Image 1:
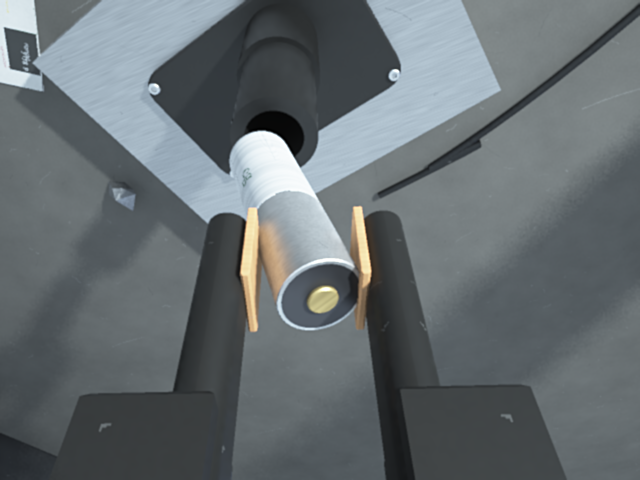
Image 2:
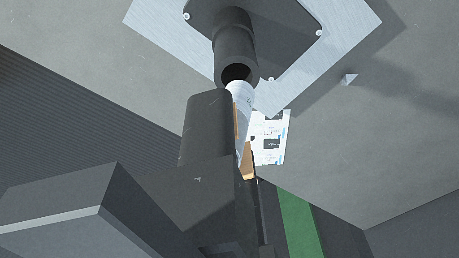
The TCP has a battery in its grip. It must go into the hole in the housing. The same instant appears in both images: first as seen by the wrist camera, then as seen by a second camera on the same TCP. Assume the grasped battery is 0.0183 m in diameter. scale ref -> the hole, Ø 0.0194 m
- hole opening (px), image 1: [274, 137]
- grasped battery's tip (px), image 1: [259, 159]
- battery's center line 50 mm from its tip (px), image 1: [302, 254]
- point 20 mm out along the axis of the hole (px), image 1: [271, 173]
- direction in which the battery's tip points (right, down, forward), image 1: [-0.28, -0.55, 0.79]
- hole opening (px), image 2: [236, 77]
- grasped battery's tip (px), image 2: [239, 94]
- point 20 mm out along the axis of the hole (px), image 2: [238, 95]
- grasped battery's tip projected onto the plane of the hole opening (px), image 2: [238, 82]
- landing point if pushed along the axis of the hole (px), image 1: [262, 137]
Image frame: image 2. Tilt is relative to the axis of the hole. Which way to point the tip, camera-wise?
Toward the camera.
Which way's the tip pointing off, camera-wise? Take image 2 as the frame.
Away from the camera.
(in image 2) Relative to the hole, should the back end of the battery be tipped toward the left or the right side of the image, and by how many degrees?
Toward the right side, 10 degrees
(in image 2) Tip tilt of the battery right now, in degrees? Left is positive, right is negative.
-10°
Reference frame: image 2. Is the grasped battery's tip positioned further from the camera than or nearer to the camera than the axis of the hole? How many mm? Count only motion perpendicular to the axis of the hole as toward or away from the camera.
further, 3.9 mm
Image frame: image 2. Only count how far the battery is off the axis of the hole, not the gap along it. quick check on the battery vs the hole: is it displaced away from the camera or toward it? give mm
away from the camera, 3.9 mm
